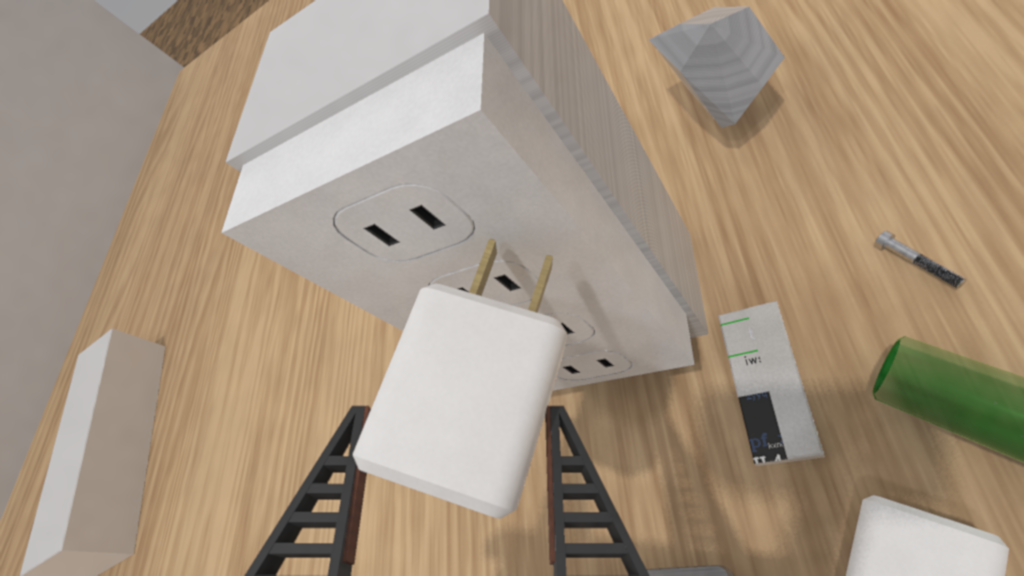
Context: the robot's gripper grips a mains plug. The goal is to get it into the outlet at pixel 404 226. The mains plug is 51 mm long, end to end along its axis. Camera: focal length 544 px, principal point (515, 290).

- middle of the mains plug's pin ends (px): (521, 252)
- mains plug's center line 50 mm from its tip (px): (439, 486)
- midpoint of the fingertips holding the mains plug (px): (459, 410)
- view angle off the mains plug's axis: 67°
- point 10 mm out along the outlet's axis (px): (399, 266)
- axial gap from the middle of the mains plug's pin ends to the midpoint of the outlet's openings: 3.7 mm
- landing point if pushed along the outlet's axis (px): (521, 238)
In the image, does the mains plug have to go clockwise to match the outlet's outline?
No.
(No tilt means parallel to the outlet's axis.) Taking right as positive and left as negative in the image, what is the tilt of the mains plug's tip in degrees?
17°
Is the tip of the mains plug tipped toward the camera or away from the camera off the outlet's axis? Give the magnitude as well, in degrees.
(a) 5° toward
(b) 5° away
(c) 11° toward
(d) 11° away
c
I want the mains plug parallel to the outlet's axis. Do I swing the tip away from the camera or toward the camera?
away
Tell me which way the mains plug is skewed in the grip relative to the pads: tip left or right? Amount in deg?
right, 18°
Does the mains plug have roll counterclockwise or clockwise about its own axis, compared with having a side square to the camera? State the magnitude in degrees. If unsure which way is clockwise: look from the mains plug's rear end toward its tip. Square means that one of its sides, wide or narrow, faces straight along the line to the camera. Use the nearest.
counterclockwise, 9°
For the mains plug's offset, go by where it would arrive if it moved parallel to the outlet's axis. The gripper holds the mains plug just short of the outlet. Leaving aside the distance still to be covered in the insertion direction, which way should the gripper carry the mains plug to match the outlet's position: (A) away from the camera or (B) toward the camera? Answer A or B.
B
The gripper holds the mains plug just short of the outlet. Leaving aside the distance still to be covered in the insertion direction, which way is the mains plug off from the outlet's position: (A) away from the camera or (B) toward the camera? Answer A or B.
A
